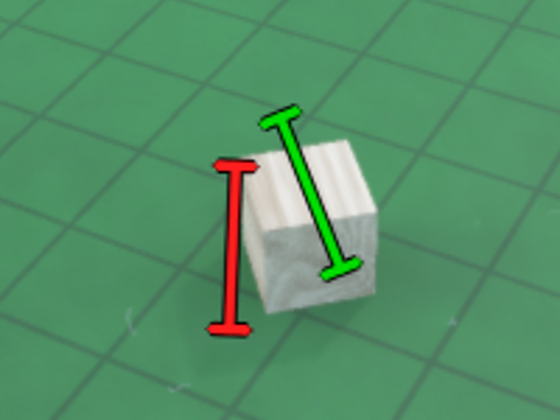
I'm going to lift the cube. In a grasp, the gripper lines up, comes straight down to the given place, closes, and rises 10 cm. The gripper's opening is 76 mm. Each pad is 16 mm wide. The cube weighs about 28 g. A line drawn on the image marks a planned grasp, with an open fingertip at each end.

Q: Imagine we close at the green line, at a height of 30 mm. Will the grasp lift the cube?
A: Yes.
